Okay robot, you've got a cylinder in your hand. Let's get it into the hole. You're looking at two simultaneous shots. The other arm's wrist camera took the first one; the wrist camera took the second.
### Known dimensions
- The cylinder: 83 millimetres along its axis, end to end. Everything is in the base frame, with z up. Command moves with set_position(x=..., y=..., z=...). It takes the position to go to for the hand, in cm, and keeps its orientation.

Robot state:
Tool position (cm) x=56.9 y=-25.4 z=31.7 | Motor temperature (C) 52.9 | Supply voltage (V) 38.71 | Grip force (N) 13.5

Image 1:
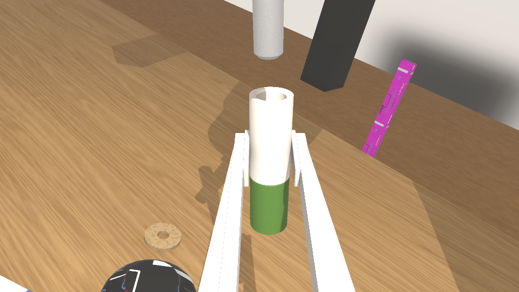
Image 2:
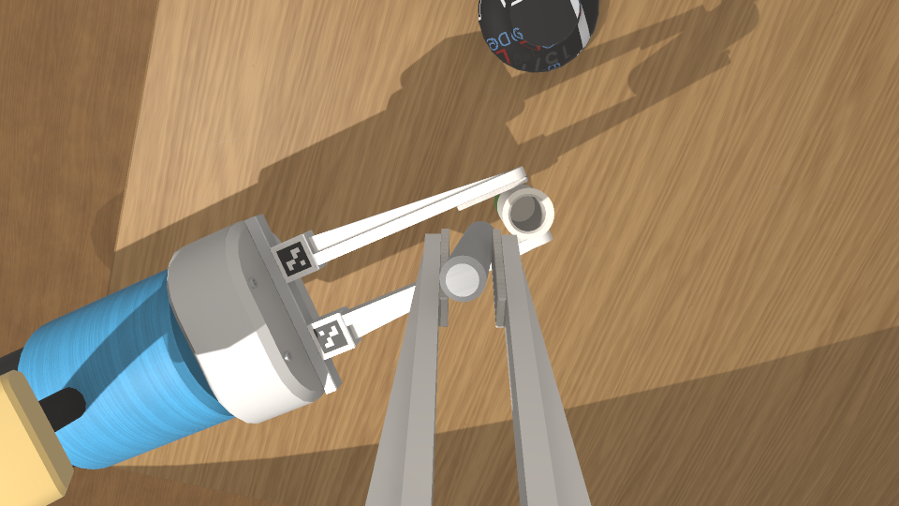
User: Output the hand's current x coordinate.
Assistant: 56.9 cm
